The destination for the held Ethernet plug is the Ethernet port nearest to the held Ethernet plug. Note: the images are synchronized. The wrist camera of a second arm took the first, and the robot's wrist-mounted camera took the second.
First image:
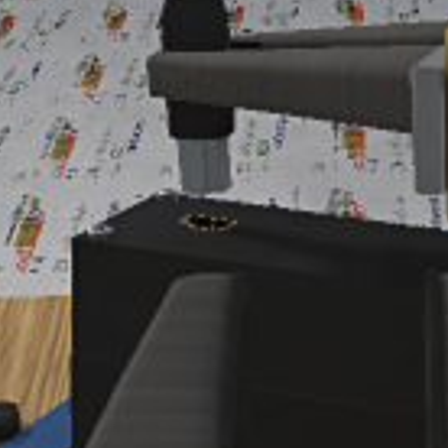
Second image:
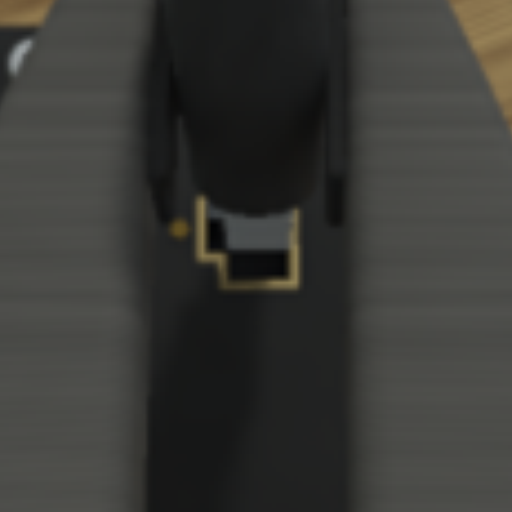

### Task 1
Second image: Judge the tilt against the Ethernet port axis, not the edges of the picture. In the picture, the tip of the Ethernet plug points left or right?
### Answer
right
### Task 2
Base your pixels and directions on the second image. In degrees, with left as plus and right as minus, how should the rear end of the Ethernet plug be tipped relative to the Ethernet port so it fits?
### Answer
-6°
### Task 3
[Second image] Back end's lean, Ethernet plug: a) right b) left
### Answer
b
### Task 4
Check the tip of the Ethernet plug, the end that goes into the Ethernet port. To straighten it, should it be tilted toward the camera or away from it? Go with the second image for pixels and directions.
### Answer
Away from it
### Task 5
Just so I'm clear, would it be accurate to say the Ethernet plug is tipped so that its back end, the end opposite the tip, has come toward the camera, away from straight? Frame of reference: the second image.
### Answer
No
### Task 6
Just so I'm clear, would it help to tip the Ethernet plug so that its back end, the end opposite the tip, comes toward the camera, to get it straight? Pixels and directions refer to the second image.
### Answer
Yes
